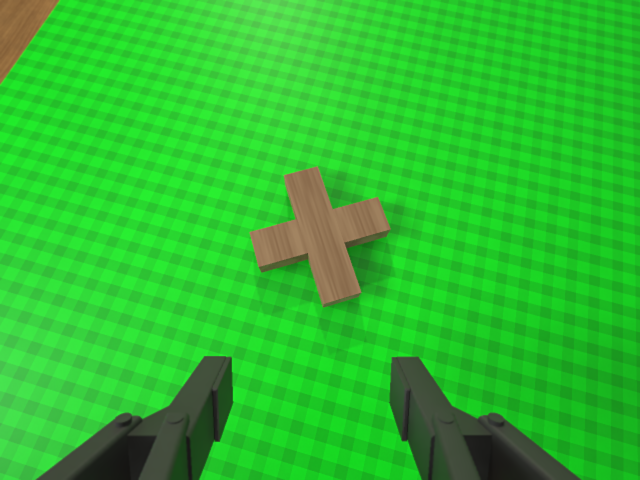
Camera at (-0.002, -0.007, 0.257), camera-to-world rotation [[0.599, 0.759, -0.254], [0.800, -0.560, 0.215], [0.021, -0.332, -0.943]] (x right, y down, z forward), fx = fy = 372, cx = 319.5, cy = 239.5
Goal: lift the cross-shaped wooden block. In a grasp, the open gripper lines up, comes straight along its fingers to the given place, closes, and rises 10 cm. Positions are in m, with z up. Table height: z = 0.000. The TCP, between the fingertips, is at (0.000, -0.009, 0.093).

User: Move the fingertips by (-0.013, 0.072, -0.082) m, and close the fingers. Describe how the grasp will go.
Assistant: A finger hits the cross-shaped wooden block on the way in.
